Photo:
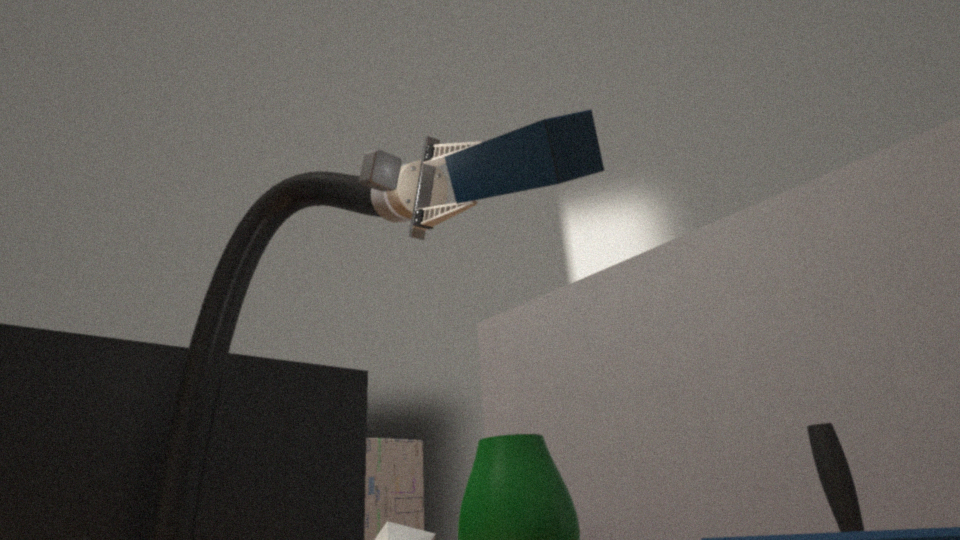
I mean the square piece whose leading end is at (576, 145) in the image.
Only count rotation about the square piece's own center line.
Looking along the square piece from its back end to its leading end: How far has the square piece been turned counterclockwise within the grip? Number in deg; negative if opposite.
-27
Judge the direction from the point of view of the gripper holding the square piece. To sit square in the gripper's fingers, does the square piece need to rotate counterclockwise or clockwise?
counterclockwise
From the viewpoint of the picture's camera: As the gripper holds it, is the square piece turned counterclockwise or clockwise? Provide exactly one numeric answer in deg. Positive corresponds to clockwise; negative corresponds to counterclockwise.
-27
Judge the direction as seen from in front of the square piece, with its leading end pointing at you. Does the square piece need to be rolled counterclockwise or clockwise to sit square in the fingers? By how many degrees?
27 deg clockwise
